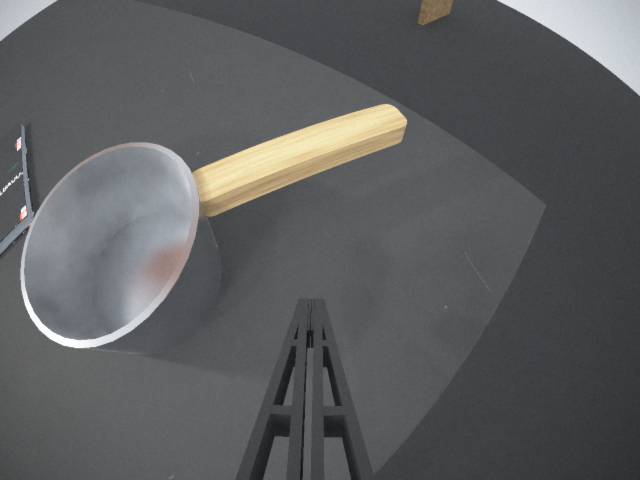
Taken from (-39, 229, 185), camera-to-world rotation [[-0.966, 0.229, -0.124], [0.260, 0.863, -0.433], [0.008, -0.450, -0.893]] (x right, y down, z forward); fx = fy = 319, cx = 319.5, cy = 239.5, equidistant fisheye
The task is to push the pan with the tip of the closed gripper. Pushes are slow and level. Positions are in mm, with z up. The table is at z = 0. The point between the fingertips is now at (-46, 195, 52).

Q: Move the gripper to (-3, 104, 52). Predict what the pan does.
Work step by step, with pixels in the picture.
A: The push goes from (311, 307) to (198, 169).
In the picture, it goes mostly up.
The center of mass is at (141, 255). Projected to the push's height, it's at (121, 236).
The push's line passes right of the center of mass.
Pushing up, right of the center of mass, turns it counterclockwise.
Answer: It slides, and turns counterclockwise by about 25° (seen from above).

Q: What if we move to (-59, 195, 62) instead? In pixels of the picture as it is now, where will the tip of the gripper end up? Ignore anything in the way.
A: (341, 293)

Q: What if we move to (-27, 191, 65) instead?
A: (260, 299)
